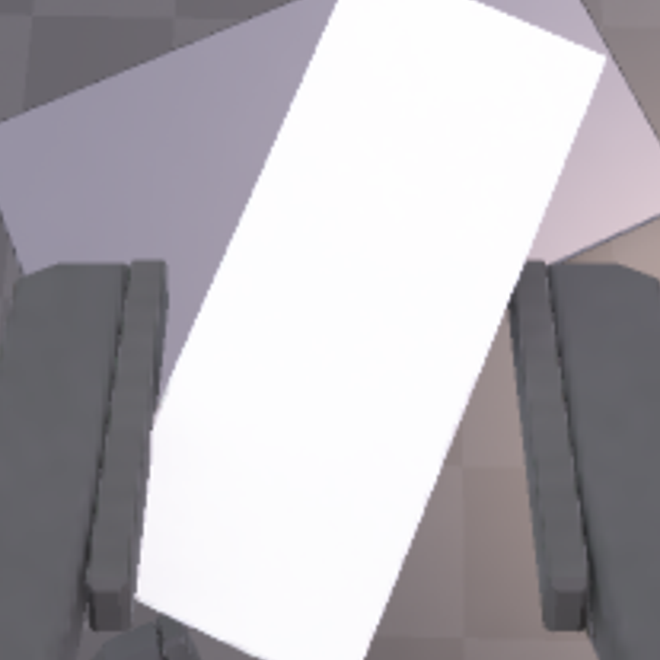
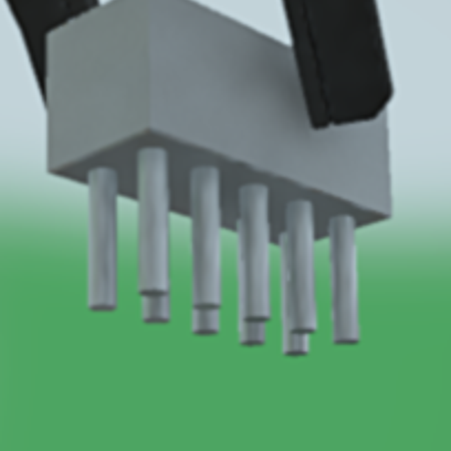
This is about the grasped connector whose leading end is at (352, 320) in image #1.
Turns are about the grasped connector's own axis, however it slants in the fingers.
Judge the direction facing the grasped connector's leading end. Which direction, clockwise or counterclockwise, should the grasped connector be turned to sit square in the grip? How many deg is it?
Clockwise, 24°
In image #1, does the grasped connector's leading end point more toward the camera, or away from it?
Away
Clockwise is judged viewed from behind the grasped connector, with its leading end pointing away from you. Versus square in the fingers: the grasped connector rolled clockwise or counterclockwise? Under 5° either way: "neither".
Clockwise
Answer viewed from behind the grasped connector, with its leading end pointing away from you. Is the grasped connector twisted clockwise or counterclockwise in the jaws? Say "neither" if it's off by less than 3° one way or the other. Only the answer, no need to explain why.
Clockwise
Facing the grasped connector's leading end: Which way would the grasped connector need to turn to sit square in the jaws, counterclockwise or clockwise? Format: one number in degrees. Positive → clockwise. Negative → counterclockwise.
24
